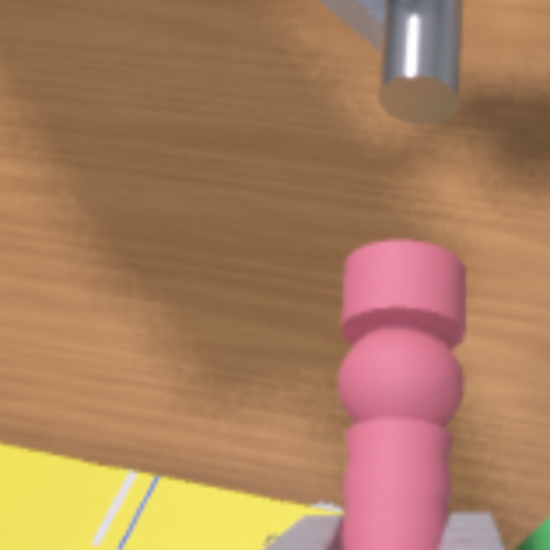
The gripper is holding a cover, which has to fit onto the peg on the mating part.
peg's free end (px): (419,100)
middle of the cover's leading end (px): (406,267)
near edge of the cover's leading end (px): (407,239)
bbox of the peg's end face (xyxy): [378, 75, 459, 124]
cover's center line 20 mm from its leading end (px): (400,417)
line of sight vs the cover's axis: 63.5°
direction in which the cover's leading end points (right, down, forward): [-0.02, -0.93, 0.36]
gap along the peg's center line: 0.0260 m
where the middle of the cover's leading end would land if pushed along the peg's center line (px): (415,97)
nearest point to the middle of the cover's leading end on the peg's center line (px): (409,269)

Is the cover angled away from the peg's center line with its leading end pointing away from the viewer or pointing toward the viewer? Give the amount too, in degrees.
4.7° toward

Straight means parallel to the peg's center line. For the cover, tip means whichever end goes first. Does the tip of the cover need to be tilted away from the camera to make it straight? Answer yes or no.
yes

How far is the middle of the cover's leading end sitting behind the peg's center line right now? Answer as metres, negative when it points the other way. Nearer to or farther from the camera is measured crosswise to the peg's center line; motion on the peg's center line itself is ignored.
-0.0005
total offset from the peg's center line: 0.0007 m
